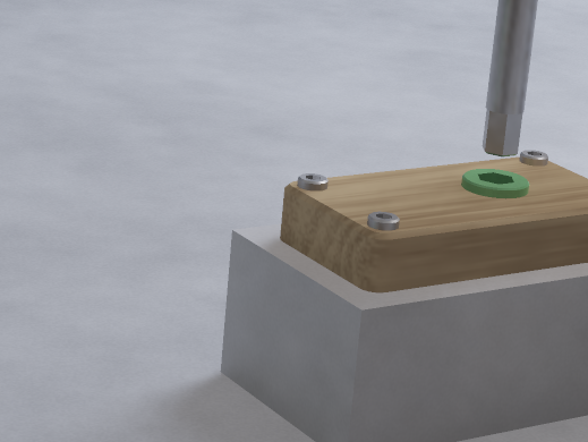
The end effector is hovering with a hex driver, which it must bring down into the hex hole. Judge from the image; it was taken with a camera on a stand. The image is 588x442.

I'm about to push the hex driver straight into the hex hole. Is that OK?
Yes. It's lined up and straight, so push it straight in.
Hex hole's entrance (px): x=496, y=178
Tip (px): x=499, y=152
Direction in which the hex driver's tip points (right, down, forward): [-0.09, 0.95, 0.30]
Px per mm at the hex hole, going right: 4.5
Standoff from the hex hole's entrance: 6.1 mm
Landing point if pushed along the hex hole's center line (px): x=496, y=178
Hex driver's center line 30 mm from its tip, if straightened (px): x=515, y=21
